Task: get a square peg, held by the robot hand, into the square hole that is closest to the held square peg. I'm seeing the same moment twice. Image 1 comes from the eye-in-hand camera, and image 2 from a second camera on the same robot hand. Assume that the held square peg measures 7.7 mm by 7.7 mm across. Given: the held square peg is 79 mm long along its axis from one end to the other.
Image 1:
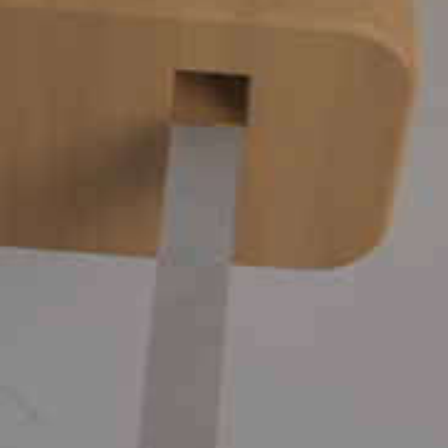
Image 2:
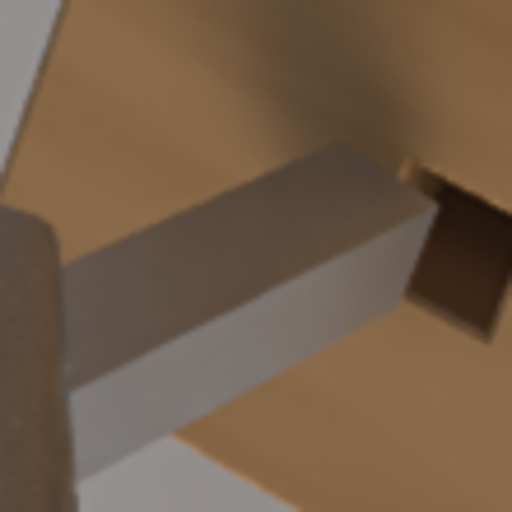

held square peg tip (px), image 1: [204, 141]
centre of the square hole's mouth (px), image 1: [208, 100]
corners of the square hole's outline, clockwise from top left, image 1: [172, 71], [248, 77], [243, 129], [170, 123]
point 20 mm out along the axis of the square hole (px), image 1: [198, 243]
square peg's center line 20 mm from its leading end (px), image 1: [190, 305]
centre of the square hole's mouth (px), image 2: [448, 249]
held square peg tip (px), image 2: [371, 221]
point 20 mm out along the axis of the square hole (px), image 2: [341, 379]
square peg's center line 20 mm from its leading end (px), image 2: [200, 307]
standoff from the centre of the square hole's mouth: 1.8 mm
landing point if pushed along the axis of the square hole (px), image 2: [380, 211]
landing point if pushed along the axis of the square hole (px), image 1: [205, 130]
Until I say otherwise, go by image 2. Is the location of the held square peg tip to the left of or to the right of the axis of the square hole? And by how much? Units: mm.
4.6 mm left
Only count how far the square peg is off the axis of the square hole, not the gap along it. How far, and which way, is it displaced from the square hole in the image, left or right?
4.6 mm left
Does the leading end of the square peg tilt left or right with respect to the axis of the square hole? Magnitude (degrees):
11° right
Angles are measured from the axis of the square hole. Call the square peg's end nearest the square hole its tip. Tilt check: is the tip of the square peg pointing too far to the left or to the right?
right
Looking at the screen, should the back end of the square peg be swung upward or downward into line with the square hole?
downward
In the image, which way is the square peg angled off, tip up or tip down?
Tip down
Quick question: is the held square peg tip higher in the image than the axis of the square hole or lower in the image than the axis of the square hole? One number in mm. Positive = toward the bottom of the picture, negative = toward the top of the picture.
-1.7
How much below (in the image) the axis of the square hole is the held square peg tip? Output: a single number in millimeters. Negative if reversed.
-1.7
